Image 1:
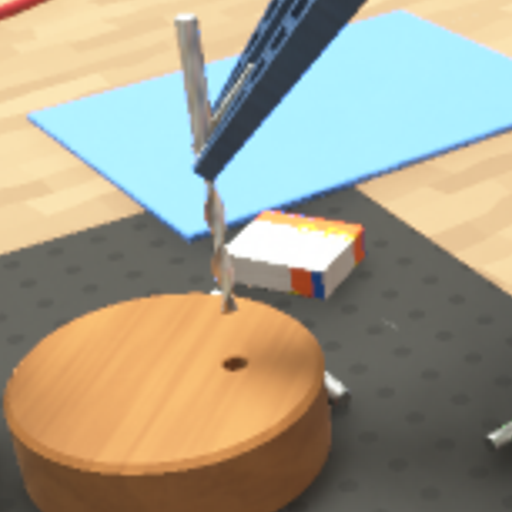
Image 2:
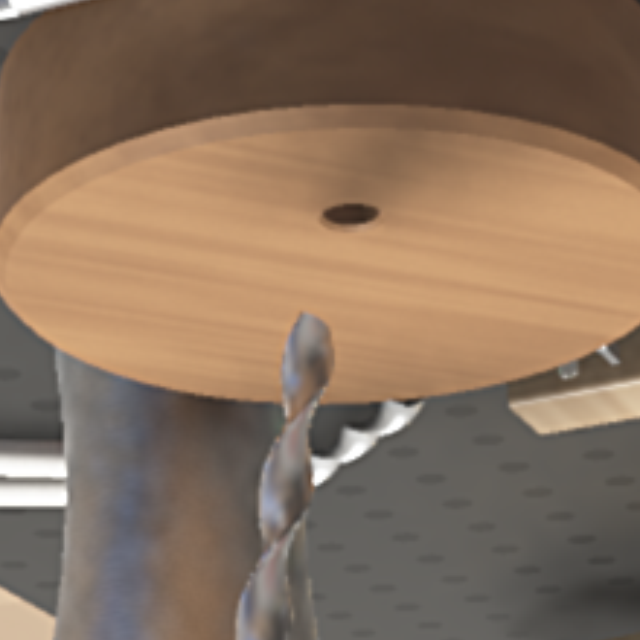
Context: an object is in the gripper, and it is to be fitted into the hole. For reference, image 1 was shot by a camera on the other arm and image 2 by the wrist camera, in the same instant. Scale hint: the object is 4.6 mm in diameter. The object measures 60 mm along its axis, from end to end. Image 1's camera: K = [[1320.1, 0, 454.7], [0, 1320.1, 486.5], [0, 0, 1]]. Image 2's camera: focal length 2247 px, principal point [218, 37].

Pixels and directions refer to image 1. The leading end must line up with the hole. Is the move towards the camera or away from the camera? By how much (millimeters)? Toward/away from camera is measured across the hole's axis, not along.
Towards, 3.7 mm

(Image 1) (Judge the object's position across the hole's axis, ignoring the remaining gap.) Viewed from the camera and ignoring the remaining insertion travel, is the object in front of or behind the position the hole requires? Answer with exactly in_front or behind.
behind

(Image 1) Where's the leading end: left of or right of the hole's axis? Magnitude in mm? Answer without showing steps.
Right, 0.5 mm

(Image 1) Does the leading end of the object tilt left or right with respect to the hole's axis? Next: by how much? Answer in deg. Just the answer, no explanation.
0°

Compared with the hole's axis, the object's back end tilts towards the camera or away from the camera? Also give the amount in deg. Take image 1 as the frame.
Away, 11°
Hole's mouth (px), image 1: [234, 362]
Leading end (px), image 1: [229, 311]
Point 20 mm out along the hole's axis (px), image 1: [222, 280]
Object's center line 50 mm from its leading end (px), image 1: [193, 68]
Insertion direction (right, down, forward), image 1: [0.02, 0.78, 0.62]
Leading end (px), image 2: [314, 323]
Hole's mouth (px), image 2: [351, 218]
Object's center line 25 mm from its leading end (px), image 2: [267, 600]
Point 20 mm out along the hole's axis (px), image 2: [360, 428]
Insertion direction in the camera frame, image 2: [-0.01, -0.87, 0.50]
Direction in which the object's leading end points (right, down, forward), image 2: [0.18, -0.85, 0.49]
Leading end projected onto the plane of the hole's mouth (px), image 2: [311, 216]
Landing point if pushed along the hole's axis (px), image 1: [235, 353]

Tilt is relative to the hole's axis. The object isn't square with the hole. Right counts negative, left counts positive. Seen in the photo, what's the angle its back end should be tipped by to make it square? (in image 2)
-11°

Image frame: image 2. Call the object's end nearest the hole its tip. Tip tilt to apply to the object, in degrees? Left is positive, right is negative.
+11°
